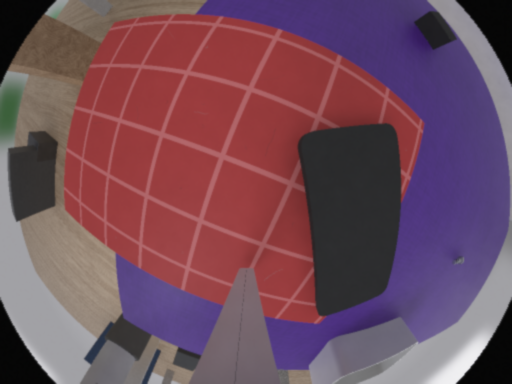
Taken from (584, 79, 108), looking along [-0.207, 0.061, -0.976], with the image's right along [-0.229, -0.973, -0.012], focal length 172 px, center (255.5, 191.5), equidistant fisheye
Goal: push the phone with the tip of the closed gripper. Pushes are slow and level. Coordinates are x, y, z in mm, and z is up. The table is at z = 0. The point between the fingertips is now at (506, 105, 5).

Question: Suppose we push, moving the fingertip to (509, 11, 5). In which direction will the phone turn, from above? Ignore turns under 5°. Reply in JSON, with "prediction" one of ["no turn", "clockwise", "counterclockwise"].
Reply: {"prediction": "no turn"}
